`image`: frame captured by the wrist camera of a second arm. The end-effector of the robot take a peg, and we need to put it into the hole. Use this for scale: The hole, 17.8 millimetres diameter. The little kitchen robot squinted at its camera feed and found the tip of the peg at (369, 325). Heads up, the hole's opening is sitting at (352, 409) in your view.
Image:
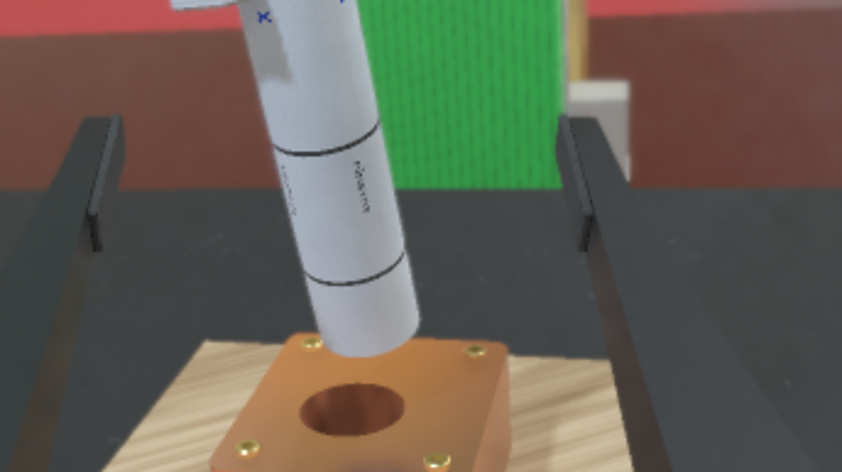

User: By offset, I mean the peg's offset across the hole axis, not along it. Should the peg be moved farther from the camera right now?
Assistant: No

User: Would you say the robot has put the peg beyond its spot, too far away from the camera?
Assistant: Yes

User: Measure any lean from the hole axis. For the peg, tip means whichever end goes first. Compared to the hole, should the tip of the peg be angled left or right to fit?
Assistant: Left.

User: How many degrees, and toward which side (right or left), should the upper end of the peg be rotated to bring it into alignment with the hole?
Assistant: 7° to the right

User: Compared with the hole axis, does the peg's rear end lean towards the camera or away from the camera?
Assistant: towards

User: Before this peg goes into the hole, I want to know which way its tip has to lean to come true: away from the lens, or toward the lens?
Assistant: Toward the lens

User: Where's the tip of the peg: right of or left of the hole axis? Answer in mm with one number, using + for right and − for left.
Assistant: +4

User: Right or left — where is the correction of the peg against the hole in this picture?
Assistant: Left

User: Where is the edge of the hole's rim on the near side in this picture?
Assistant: (354, 436)

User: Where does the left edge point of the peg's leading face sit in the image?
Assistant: (320, 334)

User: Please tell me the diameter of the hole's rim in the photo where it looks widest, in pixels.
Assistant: 106 px

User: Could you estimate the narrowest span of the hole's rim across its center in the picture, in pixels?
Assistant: 53 px

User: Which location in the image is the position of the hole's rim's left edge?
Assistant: (299, 413)

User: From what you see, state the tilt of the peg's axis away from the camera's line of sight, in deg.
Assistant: 54°

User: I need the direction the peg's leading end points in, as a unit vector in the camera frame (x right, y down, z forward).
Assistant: [0.19, 0.86, 0.47]

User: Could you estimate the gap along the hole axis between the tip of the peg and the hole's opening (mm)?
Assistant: 14 mm

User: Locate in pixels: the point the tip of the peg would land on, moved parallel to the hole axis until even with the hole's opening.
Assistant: (375, 401)

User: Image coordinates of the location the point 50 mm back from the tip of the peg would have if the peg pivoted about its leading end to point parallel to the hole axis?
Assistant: (345, 28)

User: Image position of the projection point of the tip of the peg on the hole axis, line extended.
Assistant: (345, 332)

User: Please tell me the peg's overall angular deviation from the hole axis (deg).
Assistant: 12°
